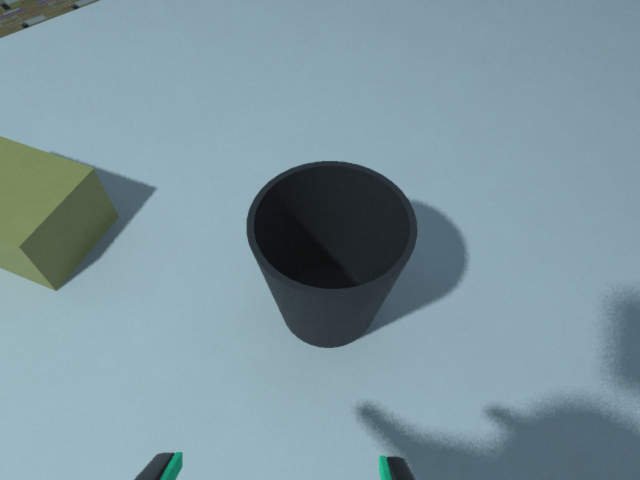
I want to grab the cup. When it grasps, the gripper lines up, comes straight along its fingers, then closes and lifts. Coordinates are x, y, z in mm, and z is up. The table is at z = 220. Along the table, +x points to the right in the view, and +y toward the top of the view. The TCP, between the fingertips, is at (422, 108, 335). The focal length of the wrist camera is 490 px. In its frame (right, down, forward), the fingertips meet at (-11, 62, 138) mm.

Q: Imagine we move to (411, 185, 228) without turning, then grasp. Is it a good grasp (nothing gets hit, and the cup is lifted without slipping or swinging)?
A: No.

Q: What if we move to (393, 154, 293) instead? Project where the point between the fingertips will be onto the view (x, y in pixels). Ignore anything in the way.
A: (219, 363)

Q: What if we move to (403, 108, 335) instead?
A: (213, 460)
